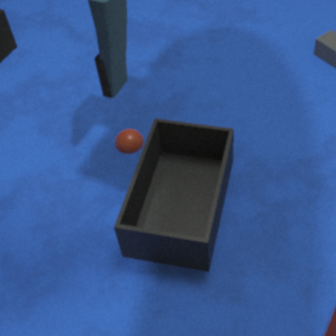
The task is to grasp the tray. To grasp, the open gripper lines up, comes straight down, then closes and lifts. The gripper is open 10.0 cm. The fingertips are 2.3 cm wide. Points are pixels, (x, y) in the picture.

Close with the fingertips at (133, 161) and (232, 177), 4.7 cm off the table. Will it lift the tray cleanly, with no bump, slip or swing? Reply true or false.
true
